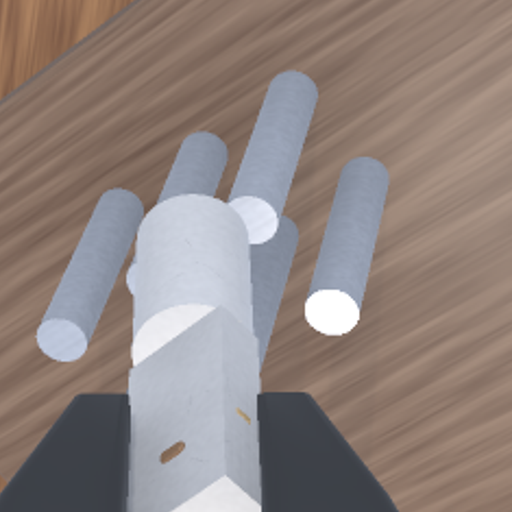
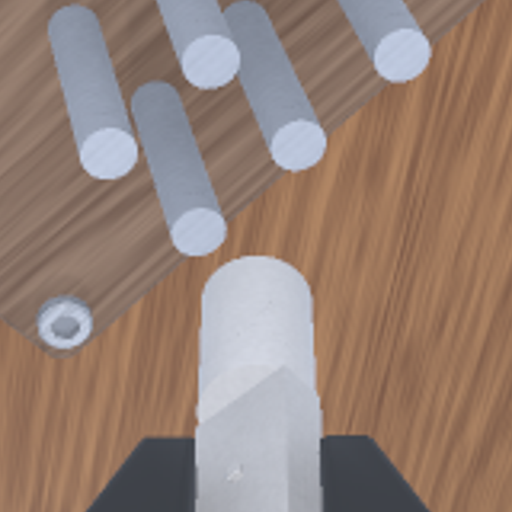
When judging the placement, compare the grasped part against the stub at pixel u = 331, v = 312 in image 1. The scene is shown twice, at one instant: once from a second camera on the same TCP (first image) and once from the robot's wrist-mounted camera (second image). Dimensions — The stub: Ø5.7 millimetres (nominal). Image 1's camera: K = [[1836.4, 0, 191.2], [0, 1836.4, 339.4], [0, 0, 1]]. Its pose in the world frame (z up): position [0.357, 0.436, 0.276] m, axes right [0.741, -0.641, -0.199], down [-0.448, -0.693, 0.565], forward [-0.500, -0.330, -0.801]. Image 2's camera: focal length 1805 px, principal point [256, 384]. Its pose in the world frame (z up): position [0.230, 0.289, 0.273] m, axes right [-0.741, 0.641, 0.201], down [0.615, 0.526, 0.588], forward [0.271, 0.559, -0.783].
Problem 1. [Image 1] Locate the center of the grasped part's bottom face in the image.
[192, 240]
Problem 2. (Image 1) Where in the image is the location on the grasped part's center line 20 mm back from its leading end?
[193, 364]
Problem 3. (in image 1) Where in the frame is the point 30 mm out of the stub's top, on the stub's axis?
[285, 495]
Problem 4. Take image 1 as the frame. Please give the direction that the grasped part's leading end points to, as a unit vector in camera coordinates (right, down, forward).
[0.00, -0.59, 0.81]
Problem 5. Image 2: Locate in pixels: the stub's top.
[109, 154]
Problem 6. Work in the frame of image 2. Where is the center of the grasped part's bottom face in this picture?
[256, 300]
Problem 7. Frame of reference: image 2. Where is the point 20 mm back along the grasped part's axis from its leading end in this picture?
[257, 423]
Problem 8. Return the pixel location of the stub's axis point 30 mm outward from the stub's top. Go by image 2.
[157, 327]
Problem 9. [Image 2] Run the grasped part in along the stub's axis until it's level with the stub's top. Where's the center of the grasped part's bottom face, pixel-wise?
[238, 251]
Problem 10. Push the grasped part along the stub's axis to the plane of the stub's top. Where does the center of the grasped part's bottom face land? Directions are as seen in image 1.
[211, 192]
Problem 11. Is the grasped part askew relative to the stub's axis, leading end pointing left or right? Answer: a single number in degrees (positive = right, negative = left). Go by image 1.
-11
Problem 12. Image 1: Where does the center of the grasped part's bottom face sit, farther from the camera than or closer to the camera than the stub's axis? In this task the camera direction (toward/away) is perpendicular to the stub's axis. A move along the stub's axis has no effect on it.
Closer
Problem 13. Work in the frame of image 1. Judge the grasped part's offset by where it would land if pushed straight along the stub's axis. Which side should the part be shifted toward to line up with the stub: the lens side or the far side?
the far side
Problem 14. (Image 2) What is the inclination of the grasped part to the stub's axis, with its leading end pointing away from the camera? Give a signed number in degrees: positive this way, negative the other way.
4
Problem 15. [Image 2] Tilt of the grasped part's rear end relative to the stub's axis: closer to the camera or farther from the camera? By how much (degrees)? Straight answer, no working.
4° closer
